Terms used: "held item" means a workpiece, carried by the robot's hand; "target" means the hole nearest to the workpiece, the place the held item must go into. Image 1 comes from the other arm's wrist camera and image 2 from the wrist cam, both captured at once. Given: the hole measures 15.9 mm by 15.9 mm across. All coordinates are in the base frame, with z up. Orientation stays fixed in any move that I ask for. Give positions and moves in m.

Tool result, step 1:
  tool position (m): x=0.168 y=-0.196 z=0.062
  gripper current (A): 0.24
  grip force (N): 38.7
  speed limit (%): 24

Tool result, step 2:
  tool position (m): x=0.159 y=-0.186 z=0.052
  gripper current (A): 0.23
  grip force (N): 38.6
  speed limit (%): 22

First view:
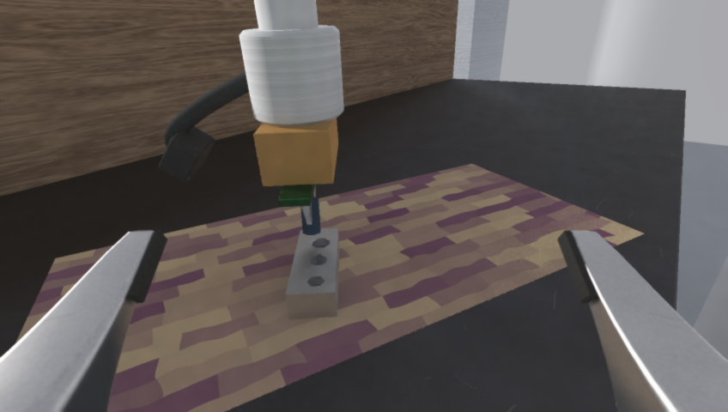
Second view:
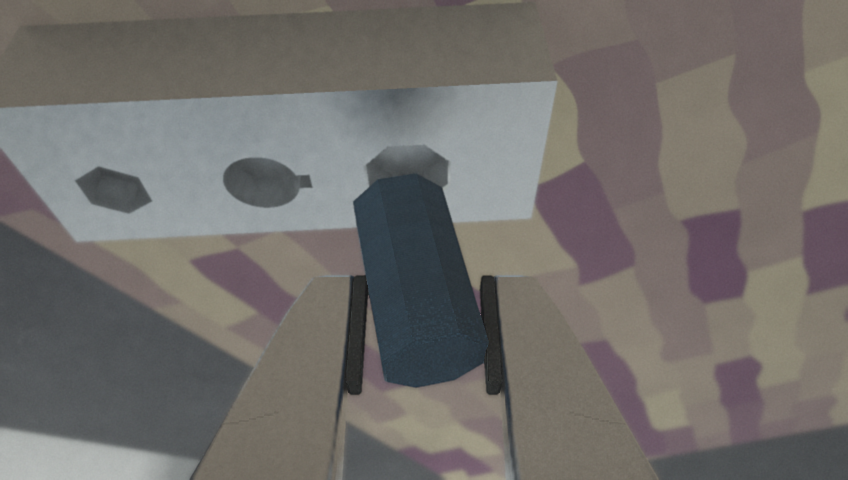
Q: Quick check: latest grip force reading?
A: 38.6 N

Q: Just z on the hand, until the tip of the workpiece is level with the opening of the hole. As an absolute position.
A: x=0.159 y=-0.186 z=0.039

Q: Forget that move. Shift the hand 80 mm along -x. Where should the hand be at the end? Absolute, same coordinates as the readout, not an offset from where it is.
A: x=0.079 y=-0.186 z=0.052

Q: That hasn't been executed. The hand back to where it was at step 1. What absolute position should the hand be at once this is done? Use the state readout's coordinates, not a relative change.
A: x=0.168 y=-0.196 z=0.062
